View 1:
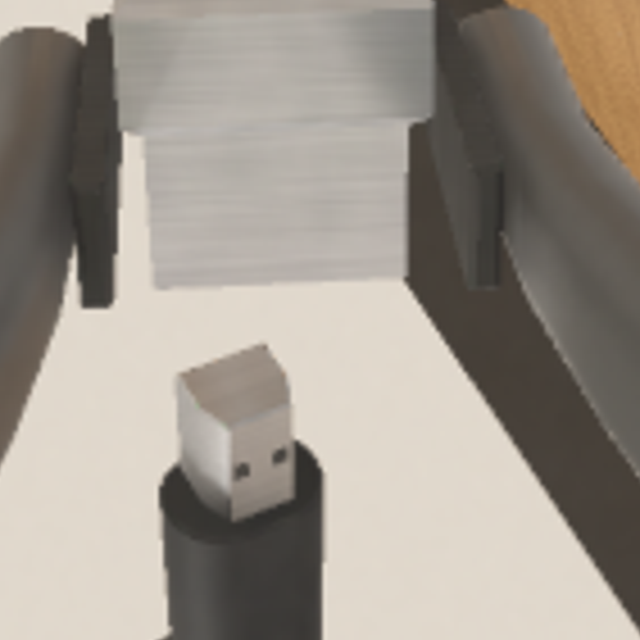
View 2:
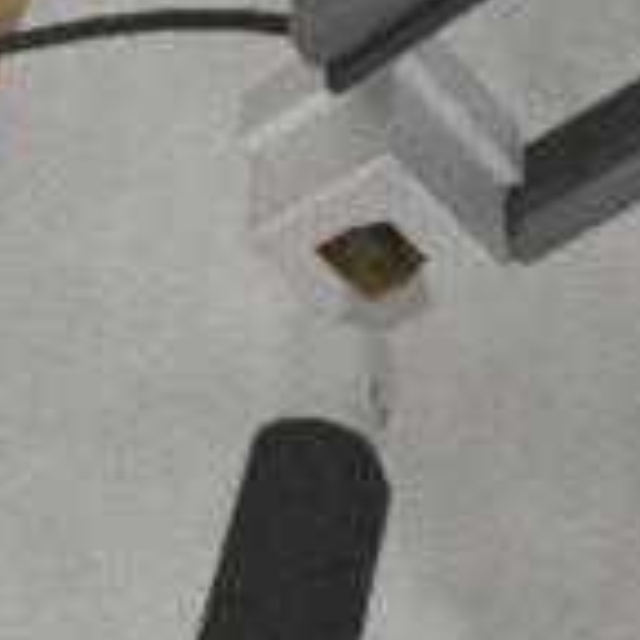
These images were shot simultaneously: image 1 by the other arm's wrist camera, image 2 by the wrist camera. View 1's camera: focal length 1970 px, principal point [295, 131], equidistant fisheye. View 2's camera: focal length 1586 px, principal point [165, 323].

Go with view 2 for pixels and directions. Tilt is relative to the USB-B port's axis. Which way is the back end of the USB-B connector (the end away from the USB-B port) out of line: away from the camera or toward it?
Away from the camera
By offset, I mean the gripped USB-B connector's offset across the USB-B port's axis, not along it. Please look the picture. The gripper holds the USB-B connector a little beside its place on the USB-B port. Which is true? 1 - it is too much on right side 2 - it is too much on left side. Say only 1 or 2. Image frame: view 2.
2
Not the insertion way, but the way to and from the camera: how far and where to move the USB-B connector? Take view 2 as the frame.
3 mm farther from the camera
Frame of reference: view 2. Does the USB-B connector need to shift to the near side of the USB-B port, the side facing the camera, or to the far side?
far
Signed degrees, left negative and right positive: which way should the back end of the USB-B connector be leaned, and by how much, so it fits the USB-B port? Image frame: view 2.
+8°
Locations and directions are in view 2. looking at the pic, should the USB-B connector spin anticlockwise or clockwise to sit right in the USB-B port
anticlockwise
